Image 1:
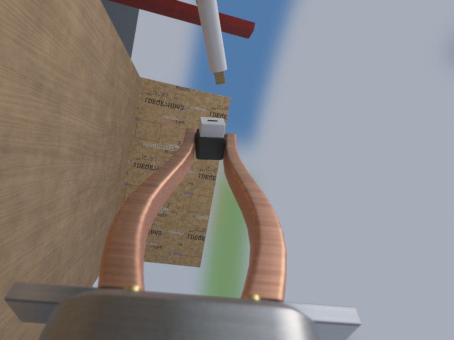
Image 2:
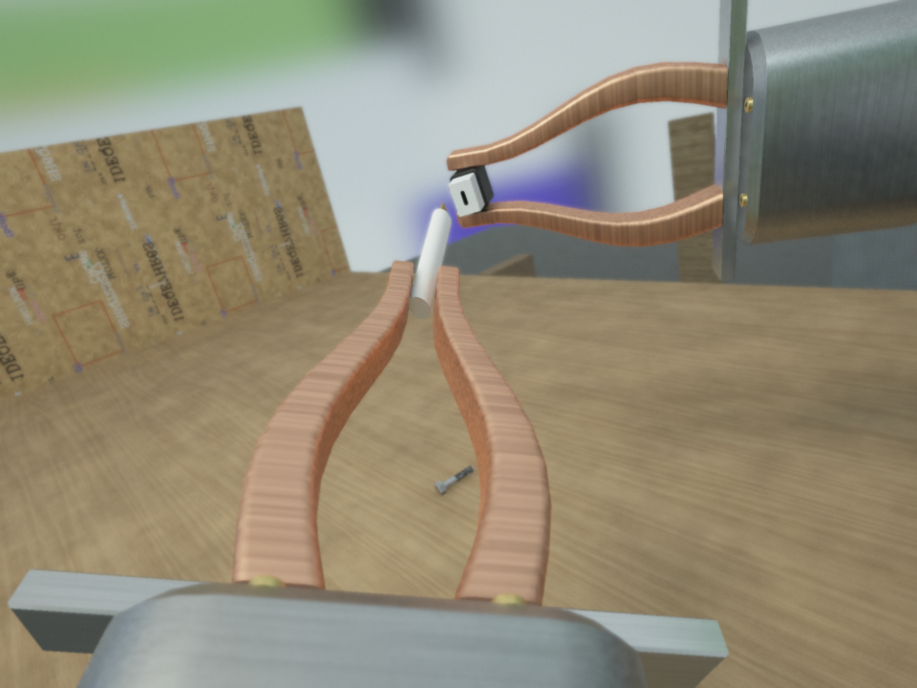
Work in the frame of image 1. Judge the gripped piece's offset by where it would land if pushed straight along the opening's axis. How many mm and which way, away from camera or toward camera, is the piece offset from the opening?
2.3 mm away from the camera.
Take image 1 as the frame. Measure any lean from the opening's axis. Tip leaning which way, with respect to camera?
Away from the camera.
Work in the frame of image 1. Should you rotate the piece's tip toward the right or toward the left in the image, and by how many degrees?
Toward the left, 16.2°
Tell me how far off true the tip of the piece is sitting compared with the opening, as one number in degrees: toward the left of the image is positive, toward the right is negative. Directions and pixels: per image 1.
-16.2°
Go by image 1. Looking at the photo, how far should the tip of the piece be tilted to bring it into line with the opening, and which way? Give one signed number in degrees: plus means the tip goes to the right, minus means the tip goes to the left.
-16.2°
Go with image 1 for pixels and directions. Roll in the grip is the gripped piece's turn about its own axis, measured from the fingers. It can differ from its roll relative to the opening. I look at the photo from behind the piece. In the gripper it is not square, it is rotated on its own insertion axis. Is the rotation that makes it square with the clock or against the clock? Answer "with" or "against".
with
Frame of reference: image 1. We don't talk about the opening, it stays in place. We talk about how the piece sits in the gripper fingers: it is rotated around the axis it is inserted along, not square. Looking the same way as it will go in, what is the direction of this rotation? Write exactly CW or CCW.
CCW
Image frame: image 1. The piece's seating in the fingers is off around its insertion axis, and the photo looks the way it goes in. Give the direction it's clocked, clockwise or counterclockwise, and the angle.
counterclockwise, 26.3°
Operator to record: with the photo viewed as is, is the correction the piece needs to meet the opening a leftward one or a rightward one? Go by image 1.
Leftward
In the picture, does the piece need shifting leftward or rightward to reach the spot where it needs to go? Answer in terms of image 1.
It needs shifting leftward.
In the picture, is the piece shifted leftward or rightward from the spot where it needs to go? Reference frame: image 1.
It's shifted rightward.
